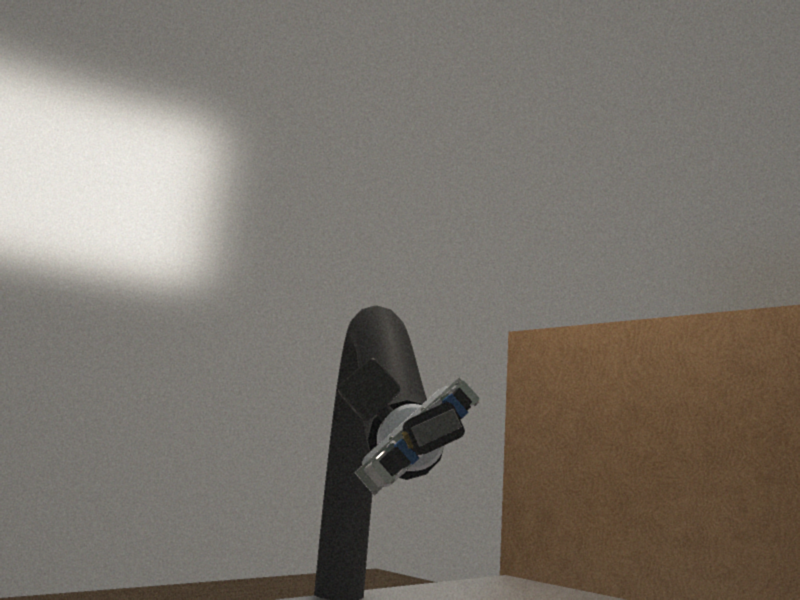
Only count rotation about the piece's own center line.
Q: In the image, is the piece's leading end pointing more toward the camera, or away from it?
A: toward
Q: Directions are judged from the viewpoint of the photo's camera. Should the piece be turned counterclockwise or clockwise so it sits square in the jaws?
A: counterclockwise
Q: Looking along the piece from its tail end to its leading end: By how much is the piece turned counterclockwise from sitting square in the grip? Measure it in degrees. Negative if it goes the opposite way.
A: 17.9
